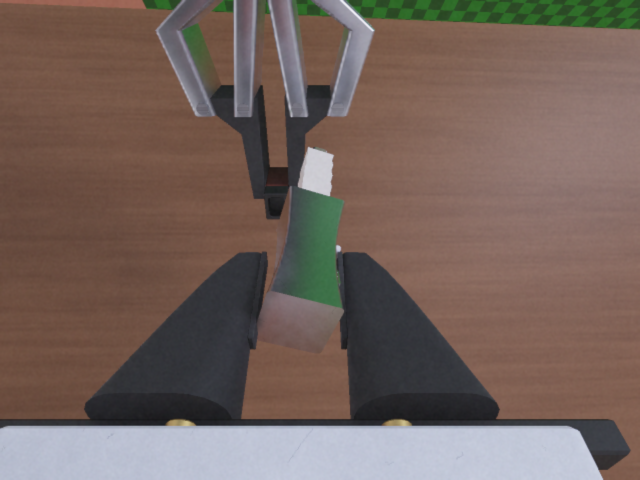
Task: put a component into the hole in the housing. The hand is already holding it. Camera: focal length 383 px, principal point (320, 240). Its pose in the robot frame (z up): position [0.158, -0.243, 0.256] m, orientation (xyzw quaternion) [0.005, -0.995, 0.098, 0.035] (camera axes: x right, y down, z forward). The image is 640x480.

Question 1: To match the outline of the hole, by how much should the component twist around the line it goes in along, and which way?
Anticlockwise, 17.2°.
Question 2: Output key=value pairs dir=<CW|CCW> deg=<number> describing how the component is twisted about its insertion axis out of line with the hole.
dir=CW deg=17.2
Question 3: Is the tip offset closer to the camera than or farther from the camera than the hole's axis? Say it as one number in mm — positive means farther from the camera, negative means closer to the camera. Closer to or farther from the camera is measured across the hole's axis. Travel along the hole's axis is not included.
-25.6
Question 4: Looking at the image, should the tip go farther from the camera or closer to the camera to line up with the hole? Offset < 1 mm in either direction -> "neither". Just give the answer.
Farther
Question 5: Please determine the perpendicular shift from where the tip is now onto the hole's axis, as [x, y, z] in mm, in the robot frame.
[16.0, 14.8, -19.7]
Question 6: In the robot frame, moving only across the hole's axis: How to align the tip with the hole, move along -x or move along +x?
+x
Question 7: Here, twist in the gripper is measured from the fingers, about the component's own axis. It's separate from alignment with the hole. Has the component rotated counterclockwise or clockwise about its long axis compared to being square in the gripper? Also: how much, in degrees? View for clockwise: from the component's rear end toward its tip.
17.2 degrees clockwise
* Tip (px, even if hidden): (317, 157)
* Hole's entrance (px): (276, 207)
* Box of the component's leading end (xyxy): [307, 146, 327, 169]
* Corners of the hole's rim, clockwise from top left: (267, 197), (283, 197), (285, 217), (269, 217)
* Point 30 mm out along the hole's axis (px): (269, 254)
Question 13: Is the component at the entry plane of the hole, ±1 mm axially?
Yes
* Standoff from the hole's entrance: 0.4 mm
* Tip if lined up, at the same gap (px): (276, 207)
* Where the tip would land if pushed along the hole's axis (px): (317, 157)
